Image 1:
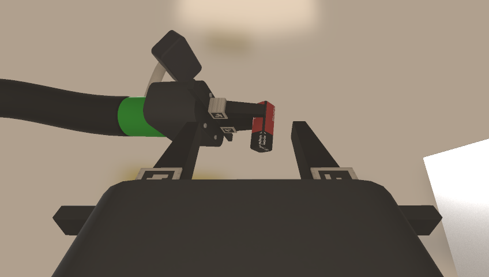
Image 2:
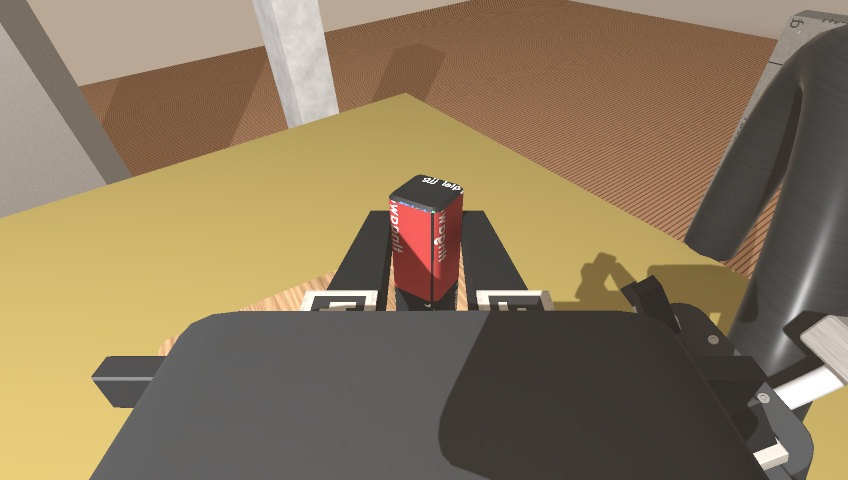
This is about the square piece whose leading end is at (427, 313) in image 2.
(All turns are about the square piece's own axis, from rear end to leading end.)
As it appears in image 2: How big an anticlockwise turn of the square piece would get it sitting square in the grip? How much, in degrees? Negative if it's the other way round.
32
